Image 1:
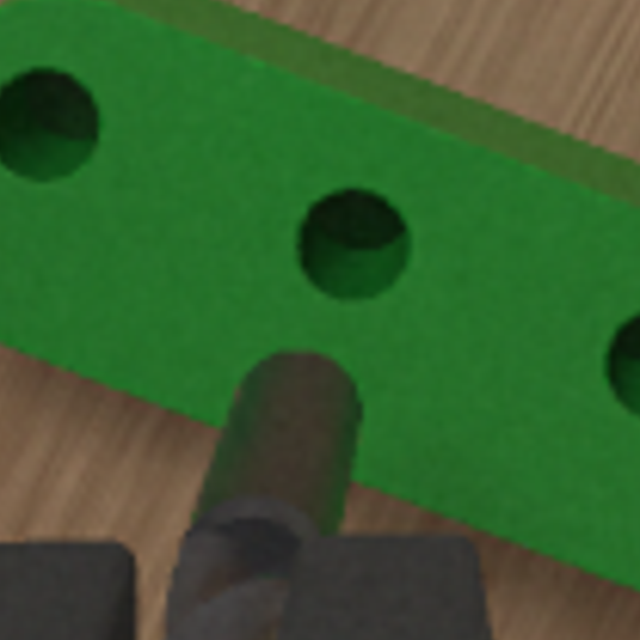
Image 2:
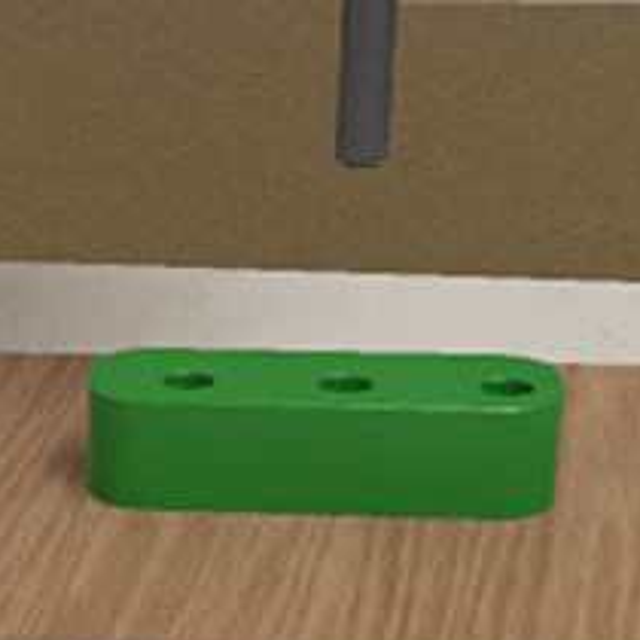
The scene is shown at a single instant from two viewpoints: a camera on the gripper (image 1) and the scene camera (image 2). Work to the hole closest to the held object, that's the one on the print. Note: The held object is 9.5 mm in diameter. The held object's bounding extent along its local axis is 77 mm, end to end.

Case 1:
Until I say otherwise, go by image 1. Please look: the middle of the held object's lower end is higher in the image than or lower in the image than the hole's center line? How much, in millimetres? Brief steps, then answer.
Leading end at x=297, y=410, hole at x=352, y=247
Gap along the axis ≈ 40.5 mm
Pushed straight in, it lands at x=334, y=274
Its miss has a component of 27.4 px toward the bottom of the picture
Scale that way ≈ 11.55 px/mm
Offset = 27.4 / 11.55 = 2.4 mm
Final answer: 2.4 mm lower
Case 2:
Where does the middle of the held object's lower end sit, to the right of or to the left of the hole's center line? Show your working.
Leading end at x=297, y=410, hole at x=352, y=247
Gap along the axis ≈ 40.5 mm
Pushed straight in, it lands at x=334, y=274
Its miss has a component of 17.7 px left
Scale that way ≈ 11.55 px/mm
Offset = 17.7 / 11.55 = 1.5 mm
Final answer: Left
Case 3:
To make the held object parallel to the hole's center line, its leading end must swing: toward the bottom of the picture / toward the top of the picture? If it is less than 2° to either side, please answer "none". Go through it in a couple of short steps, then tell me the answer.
Leading end at x=297, y=410
30 mm back along its center line: x=259, y=552
If it were straight, that would be at x=259, y=552
The difference has a component of 0.0 px toward the top of the picture
At about 16.27 px/mm, that's 0.0 / 16.27 = 0.0 mm
Its back end leans asin(0.0 / 30) = 0° that way
Final answer: none
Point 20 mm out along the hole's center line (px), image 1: x=337, y=305
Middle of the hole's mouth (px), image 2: x=345, y=383
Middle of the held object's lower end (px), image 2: x=361, y=162
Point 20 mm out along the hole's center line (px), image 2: x=351, y=278
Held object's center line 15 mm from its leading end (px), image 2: x=365, y=78
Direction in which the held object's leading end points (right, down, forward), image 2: [0.04, 0.89, 0.46]
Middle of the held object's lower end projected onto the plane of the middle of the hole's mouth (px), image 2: x=348, y=378
